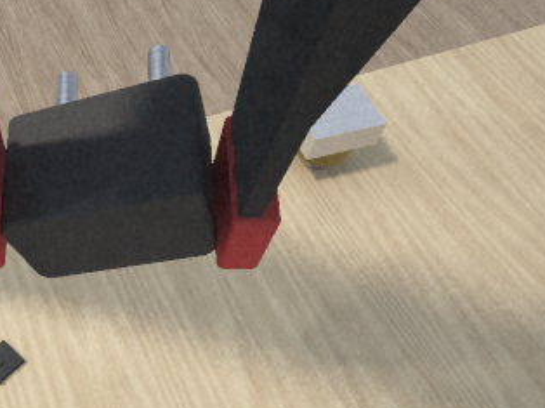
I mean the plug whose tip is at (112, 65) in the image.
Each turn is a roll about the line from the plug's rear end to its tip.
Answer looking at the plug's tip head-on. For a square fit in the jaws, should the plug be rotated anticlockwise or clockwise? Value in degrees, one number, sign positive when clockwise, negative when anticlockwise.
-18
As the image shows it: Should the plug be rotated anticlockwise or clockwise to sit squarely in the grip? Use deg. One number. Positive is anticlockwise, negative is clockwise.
-18
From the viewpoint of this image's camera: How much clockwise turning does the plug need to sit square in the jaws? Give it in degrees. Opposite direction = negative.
+18
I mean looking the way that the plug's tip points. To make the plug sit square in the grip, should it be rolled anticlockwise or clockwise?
Clockwise
